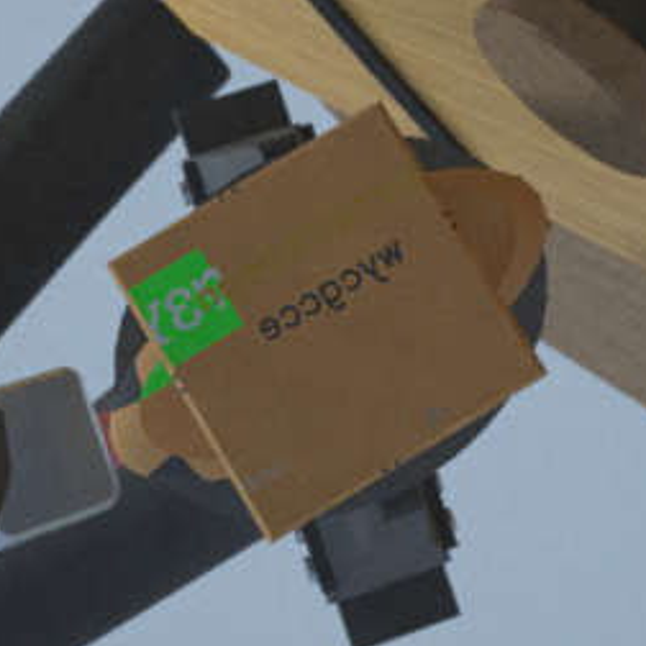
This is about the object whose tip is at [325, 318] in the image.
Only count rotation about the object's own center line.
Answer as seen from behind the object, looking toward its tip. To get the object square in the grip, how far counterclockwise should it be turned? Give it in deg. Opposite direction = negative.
12
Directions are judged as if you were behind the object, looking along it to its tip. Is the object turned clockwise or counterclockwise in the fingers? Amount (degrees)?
Clockwise, 12 degrees
